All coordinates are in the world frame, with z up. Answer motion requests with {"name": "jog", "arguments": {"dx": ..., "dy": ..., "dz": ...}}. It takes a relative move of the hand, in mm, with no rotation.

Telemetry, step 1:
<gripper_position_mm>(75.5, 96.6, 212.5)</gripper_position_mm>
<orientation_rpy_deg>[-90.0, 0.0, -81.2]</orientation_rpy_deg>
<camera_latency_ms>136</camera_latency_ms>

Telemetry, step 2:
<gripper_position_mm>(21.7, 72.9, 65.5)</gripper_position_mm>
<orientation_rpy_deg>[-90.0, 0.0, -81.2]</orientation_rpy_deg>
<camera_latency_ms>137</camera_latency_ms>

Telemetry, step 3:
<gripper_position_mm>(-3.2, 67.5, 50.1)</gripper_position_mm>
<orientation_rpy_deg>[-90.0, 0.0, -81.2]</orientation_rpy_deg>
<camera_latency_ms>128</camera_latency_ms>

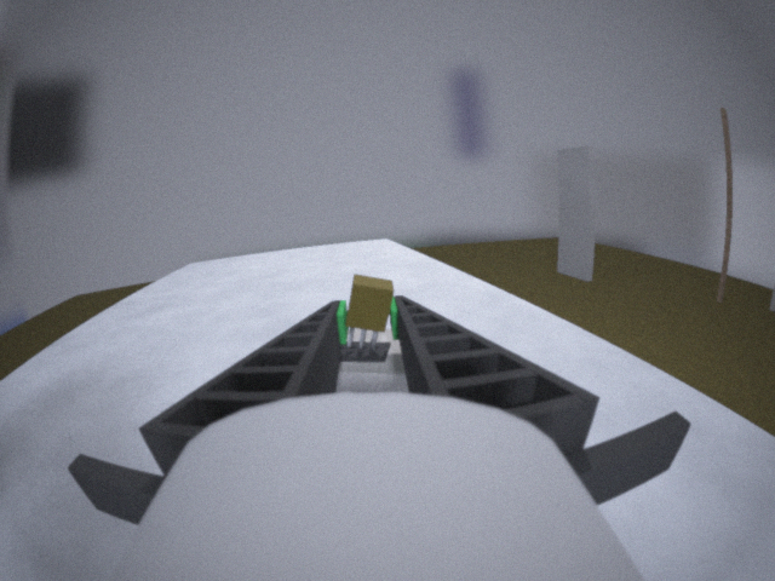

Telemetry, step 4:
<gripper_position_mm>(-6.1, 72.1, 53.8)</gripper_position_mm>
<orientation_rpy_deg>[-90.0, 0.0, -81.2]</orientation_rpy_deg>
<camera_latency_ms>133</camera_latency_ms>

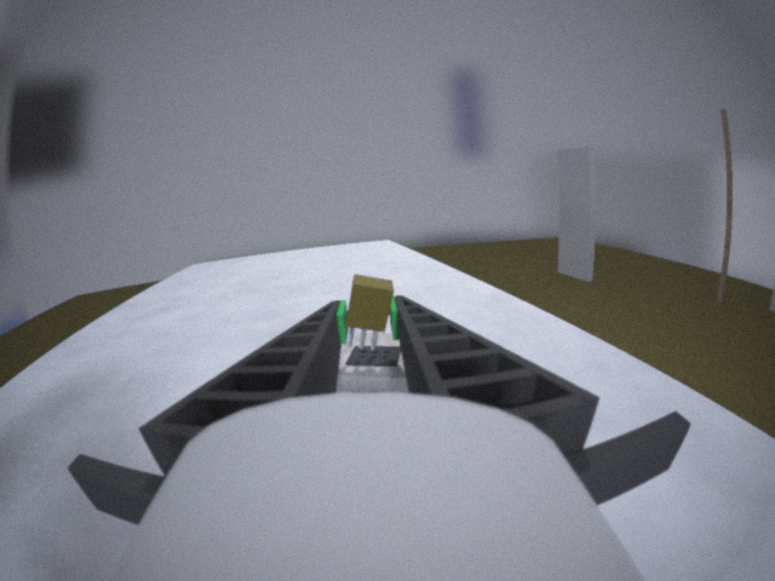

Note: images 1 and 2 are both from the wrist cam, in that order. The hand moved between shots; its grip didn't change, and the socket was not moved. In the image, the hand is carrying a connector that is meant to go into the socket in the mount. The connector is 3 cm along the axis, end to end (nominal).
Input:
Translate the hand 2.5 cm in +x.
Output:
{"name": "jog", "arguments": {"dx": 25.0, "dy": 0.0, "dz": 0.0}}

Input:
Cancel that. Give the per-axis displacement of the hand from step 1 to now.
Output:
(-81.6, -24.5, -158.7)

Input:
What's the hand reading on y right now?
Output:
72.1 mm
